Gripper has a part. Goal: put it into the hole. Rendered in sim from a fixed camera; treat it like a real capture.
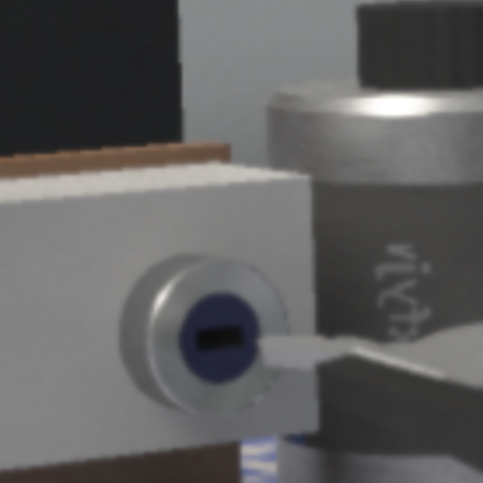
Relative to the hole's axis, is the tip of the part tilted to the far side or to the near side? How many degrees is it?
Near side, 16°

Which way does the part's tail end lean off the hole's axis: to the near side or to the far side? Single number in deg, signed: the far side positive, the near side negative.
16

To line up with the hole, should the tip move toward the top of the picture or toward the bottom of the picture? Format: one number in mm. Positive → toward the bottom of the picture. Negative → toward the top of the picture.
0.1

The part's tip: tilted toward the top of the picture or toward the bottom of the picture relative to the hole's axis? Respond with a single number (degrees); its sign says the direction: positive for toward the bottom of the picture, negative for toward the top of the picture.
5

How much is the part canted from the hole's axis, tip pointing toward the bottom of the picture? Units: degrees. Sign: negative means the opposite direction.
5

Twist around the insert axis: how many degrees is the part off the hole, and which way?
11°, counterclockwise

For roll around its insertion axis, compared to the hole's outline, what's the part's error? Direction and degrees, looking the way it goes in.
Counterclockwise 11°

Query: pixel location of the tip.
(264,346)

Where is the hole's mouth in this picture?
(220,338)

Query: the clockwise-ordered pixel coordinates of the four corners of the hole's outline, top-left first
(195,329), (243,324), (244,347), (196,352)

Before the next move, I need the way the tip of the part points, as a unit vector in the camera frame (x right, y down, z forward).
[-0.72, -0.08, 0.69]

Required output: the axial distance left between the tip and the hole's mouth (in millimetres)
12.4 mm

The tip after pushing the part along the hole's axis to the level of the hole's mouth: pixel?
(220,337)

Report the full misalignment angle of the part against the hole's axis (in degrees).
16°
